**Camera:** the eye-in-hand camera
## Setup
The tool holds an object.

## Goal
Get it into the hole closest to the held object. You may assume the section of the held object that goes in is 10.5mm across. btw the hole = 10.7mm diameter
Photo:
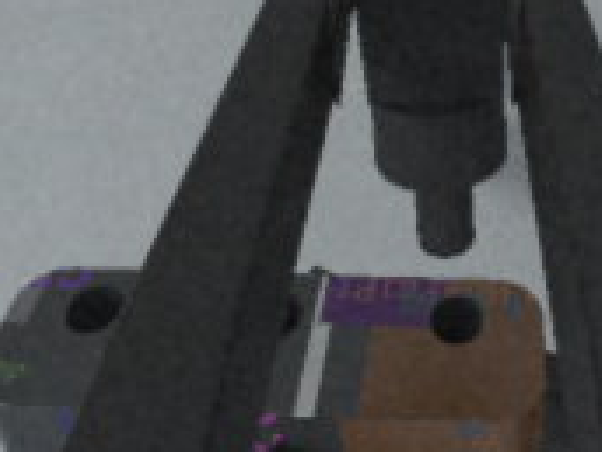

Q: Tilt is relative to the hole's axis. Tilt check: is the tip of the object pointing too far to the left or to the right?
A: right
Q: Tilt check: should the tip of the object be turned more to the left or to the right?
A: left
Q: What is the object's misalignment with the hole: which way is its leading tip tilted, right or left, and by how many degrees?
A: Right, 3 degrees
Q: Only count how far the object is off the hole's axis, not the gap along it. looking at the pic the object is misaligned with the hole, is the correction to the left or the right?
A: to the right
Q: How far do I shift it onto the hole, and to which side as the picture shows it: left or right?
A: 1.8 mm to the right
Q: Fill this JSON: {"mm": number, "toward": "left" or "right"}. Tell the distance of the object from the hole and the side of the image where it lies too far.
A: {"mm": 1.8, "toward": "left"}
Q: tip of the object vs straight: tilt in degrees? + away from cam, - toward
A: -13°
